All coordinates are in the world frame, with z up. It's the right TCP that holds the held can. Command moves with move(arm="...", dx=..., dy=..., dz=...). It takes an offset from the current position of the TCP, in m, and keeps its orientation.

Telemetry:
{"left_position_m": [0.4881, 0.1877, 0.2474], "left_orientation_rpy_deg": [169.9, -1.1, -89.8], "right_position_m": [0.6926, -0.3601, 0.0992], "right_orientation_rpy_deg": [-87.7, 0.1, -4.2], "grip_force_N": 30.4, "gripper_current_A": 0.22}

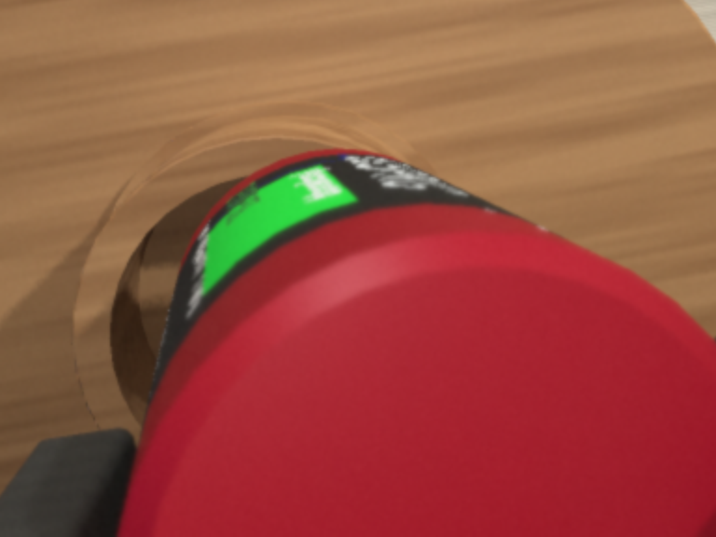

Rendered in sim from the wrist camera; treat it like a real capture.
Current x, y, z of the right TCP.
[0.6926, -0.3601, 0.0992]
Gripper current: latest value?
0.22 A
